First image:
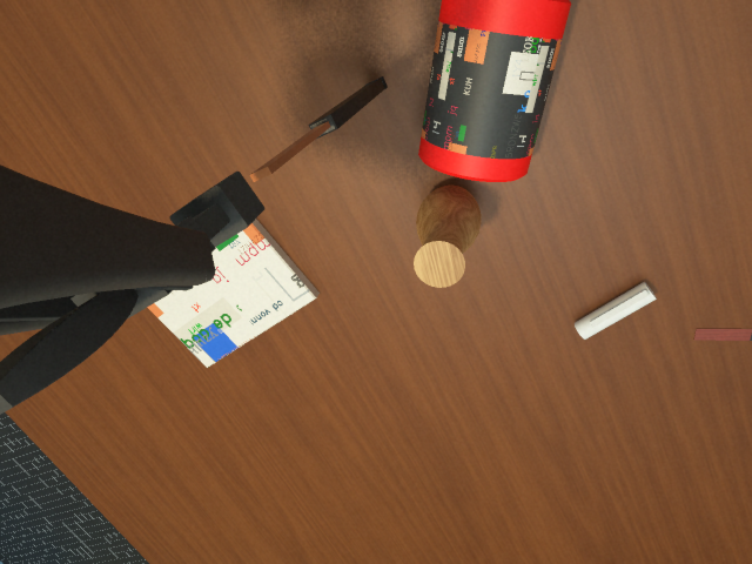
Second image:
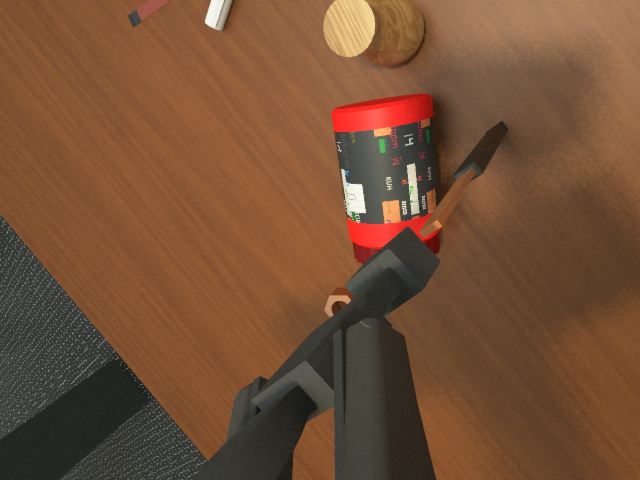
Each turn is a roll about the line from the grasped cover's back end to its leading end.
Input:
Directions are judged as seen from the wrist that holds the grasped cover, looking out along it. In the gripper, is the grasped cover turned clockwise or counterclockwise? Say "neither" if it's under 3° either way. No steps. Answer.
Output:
counterclockwise

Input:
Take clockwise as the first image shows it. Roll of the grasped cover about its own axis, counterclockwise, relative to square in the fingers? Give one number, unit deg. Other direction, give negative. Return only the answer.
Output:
6

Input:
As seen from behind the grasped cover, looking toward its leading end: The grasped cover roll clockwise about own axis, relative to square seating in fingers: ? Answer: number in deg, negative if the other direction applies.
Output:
-6

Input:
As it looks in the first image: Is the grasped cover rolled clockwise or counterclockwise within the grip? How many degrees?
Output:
6° counterclockwise
